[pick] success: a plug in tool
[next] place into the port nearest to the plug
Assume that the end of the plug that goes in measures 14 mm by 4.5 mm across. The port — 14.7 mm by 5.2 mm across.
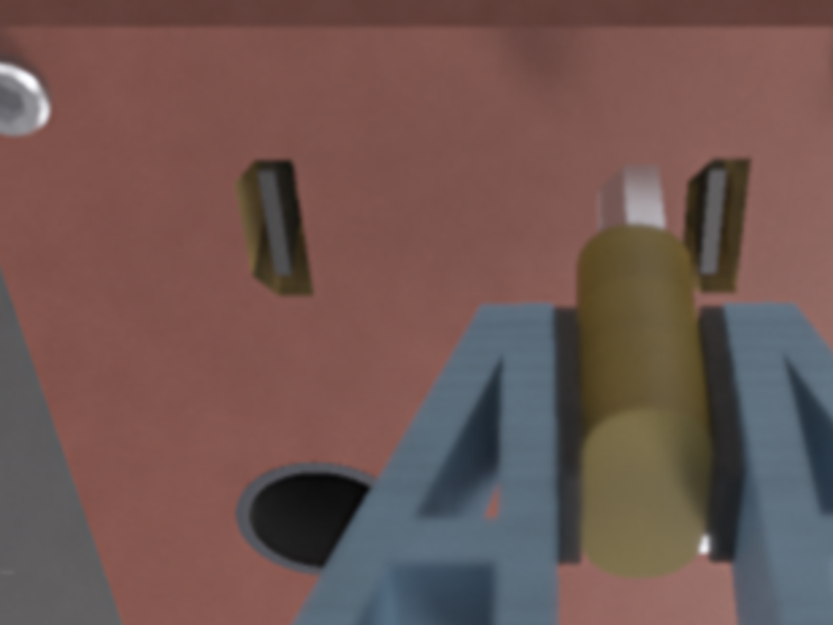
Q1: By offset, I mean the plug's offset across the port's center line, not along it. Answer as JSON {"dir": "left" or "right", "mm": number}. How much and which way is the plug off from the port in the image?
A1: {"dir": "left", "mm": 7}
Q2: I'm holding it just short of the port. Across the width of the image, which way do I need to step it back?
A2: To the right.
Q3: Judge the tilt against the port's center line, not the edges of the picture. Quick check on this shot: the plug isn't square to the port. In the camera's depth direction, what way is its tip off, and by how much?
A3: Away from the camera, 2°
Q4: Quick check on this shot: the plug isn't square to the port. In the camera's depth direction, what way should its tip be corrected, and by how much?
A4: Toward the camera, 2°
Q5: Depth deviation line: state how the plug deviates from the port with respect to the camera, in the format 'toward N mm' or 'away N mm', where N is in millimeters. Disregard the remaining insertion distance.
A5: toward 6 mm
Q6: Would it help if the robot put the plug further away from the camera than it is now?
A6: Yes
